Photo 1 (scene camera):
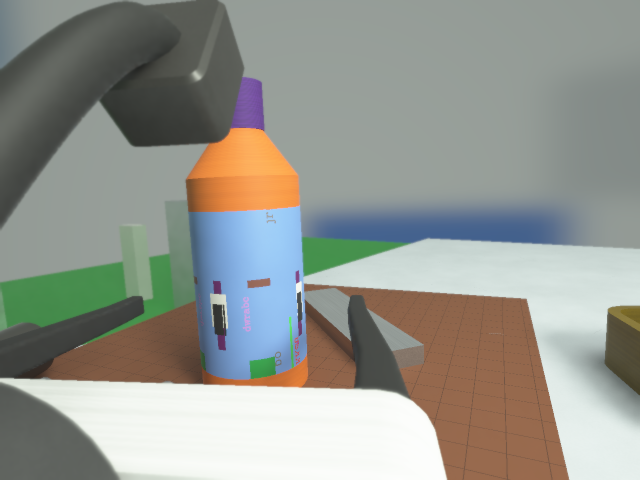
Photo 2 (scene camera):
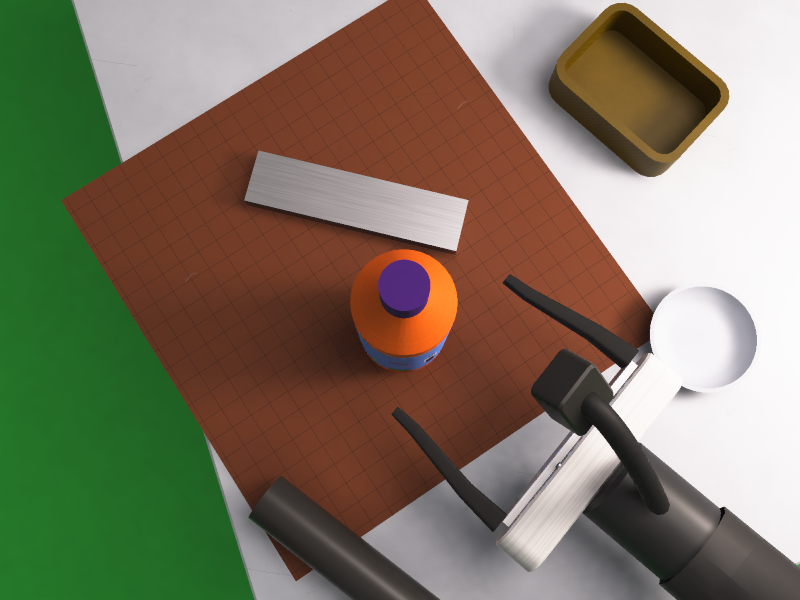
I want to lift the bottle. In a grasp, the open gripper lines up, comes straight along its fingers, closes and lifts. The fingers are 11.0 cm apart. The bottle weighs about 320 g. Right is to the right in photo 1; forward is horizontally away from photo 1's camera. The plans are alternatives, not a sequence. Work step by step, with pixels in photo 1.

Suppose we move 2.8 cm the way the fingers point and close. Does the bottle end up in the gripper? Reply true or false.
Open fingertips: (170, 291) and (353, 290)
Their height above the table: 5.7 cm
Way in: clear.
The fingers overlap it by 2.5 cm from their tips.
Width at the pads: 6.0 cm
Once gripped, the pads press on it about 15° from head-on.
Weight: about 320 g
Center of mass: (249, 263)
The pads can hold that.
Answer: true

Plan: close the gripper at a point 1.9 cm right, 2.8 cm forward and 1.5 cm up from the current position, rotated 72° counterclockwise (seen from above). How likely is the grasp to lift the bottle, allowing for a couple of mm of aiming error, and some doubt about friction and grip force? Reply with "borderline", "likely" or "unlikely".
Open fingertips: (219, 288) and (324, 249)
Their height above the table: 7.2 cm
Way in: clear.
The fingers overlap it by 0.9 cm from their tips.
They meet a corner or a slope.
That's too steep for friction to hold.
Answer: unlikely

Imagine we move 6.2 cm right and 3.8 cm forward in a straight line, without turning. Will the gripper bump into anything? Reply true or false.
Path of the gripper's tip: (243, 304) to (357, 282)
Height above the table: 5.7 cm to 5.7 cm
After 2.8 cm, a finger hits the bottle at (196, 289).
Answer: true

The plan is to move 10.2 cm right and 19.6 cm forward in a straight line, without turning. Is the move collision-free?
Path of the gripper's tip: (243, 304) to (382, 243)
Height above the table: 5.7 cm to 5.7 cm
After 4.8 cm, a finger hits the bottle at (201, 293).
Answer: No.

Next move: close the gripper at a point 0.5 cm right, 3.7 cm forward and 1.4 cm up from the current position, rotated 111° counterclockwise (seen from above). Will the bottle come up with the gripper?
Open fingertips: (256, 250) and (271, 285)
Their height above the table: 7.1 cm
Way in: clear.
The fingers overlap it by 2.4 cm from their tips.
Width at the pads: 6.1 cm
Once gripped, the pads press on it about 15° from head-on.
Weight: about 320 g
Center of mass: (249, 263)
The pads can hold that.
Answer: Yes
